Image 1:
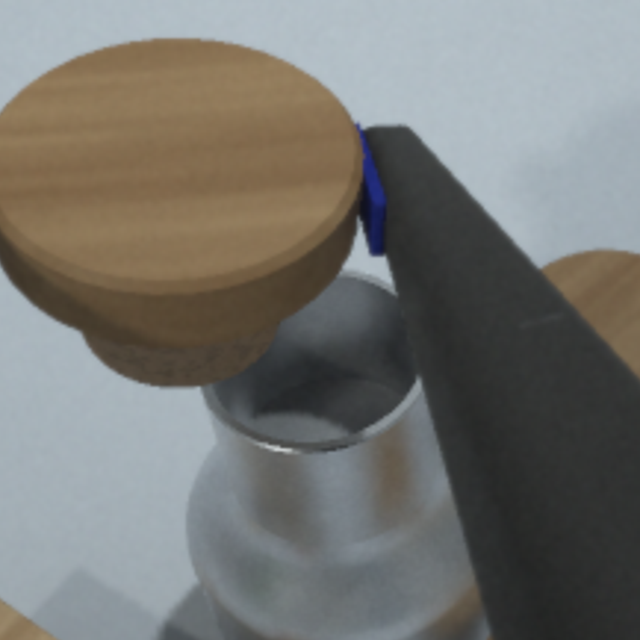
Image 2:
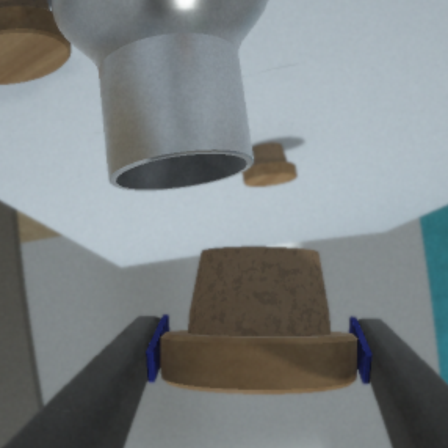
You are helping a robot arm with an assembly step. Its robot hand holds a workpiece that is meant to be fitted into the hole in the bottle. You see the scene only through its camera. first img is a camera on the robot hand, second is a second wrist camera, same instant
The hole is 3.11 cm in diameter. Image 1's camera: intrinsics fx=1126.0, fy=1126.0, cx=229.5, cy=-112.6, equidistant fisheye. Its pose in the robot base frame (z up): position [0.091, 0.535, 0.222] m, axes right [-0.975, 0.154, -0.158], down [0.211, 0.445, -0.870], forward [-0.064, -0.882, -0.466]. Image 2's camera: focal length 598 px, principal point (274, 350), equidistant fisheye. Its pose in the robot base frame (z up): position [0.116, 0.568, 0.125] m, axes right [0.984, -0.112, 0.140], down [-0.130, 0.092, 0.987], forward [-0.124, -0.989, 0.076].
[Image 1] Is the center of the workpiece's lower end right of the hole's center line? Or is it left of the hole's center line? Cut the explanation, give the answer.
Left

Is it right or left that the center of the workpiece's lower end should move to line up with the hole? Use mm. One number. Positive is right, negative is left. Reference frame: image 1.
16.4

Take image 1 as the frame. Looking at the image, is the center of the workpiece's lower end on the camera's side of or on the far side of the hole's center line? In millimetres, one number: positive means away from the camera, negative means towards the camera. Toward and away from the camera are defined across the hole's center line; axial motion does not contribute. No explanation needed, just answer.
-5.0

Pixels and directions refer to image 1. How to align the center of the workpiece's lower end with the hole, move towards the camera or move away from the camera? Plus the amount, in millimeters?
5.0 mm away
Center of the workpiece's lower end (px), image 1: (179, 309)
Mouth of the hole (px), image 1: (315, 353)
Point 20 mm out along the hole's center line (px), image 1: (298, 263)
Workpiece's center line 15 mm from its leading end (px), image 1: (174, 227)
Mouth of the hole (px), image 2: (181, 173)
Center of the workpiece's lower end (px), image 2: (260, 251)
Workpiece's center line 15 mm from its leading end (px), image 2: (259, 320)
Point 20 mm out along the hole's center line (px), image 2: (192, 256)
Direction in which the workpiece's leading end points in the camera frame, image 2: [0.01, -1.00, -0.08]
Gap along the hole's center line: 21.9 mm
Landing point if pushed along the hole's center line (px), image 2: (246, 155)
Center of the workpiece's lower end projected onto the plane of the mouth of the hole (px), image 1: (208, 406)
